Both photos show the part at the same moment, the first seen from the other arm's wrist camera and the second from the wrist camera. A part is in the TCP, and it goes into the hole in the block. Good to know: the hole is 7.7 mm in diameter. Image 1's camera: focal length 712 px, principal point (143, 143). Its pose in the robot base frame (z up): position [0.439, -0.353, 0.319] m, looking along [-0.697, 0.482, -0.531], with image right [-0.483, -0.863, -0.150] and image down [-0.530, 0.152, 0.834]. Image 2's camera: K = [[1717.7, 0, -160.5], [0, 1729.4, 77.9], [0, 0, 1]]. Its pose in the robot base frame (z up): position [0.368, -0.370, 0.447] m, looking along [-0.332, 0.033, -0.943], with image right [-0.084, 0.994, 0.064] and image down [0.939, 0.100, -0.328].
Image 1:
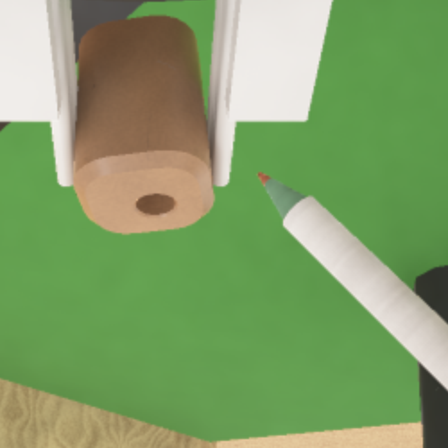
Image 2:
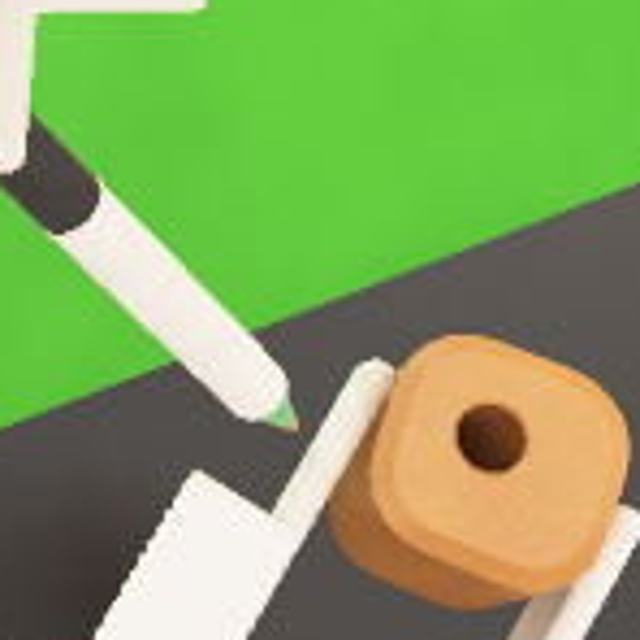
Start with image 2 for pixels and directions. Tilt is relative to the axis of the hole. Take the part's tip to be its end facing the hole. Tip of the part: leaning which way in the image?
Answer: Right

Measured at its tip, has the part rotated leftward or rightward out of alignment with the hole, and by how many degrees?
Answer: Rightward, 29°

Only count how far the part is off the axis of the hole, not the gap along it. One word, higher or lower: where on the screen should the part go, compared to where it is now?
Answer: lower

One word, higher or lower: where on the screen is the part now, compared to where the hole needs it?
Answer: higher

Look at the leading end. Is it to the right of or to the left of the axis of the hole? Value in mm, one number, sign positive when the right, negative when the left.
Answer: -22

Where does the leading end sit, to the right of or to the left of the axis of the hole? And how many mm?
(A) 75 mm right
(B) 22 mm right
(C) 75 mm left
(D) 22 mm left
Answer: D

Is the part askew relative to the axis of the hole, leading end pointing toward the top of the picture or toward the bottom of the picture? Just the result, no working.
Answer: down
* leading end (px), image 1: (258, 173)
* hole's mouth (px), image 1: (155, 206)
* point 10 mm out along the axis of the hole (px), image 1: (157, 251)
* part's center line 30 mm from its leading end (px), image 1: (383, 294)
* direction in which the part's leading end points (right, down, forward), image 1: [-0.59, -0.63, 0.51]
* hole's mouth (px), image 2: (492, 437)
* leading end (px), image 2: (296, 428)
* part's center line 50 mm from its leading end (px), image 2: (76, 210)
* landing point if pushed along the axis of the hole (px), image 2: (295, 429)
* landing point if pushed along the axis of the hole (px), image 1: (258, 171)
